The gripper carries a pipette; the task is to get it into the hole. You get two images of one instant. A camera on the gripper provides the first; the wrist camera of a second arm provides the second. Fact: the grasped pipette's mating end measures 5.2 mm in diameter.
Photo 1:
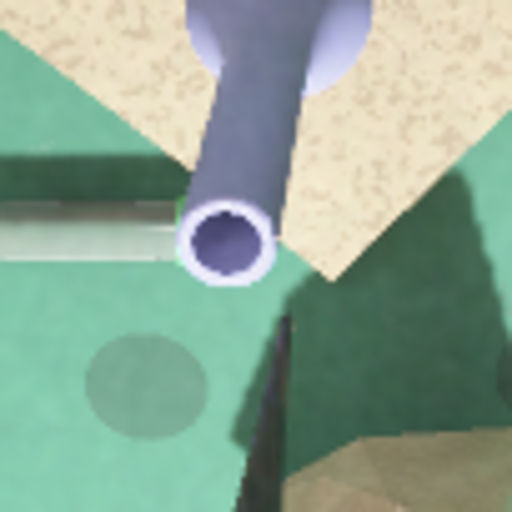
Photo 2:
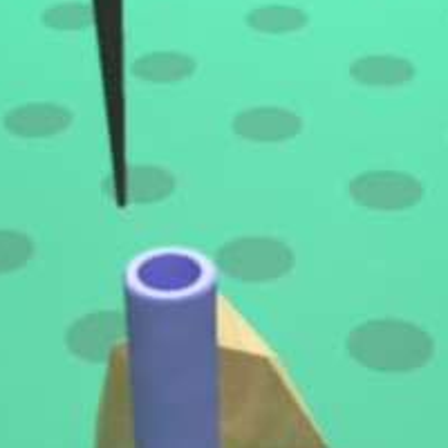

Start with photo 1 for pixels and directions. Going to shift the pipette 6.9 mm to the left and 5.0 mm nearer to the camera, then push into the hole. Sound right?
Yes. It's already straight, so go ahead.
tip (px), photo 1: (287, 318)
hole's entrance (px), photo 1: (226, 243)
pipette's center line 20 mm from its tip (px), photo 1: (272, 420)
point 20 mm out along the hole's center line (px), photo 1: (206, 338)
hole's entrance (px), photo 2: (169, 272)
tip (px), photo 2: (121, 205)
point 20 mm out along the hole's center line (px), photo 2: (161, 98)
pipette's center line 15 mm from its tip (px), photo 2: (112, 76)
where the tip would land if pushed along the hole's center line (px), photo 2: (123, 234)
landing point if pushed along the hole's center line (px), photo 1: (290, 301)
